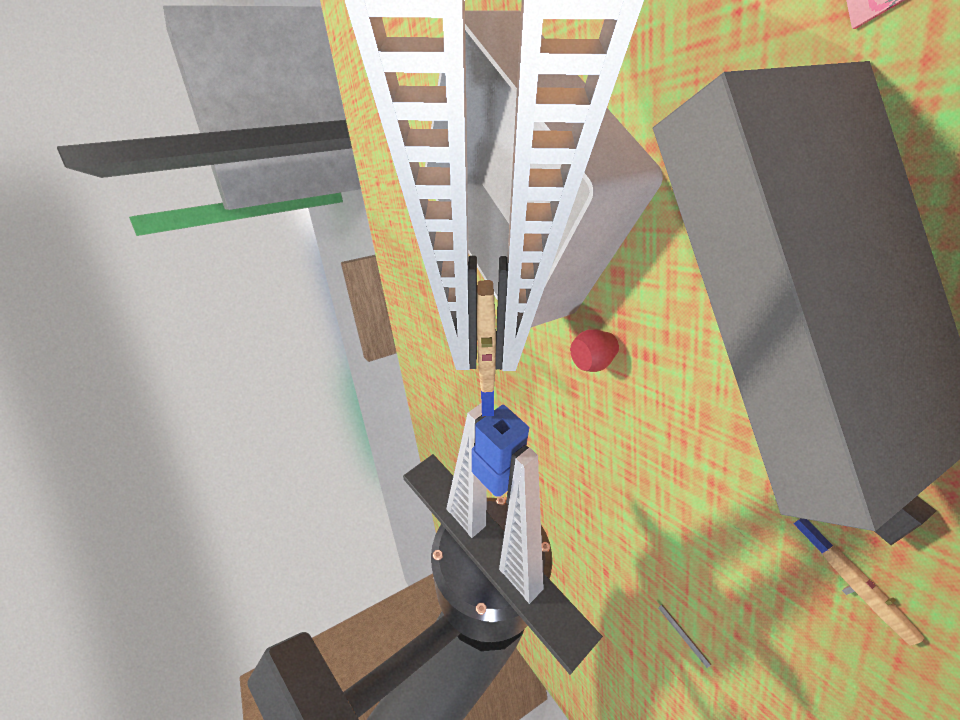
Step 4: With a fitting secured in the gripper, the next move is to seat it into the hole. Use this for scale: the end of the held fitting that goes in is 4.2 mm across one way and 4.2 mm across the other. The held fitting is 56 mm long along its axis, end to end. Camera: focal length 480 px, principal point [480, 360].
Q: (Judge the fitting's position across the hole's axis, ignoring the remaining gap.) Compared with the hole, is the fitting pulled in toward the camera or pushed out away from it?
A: Pushed out
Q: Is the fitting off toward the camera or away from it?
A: away
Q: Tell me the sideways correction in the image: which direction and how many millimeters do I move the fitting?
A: Right, 5.4 mm
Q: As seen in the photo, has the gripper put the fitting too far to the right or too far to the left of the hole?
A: It has put it too far to the left.
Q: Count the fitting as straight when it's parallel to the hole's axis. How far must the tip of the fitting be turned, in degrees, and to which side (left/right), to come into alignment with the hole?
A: 2 degrees, left
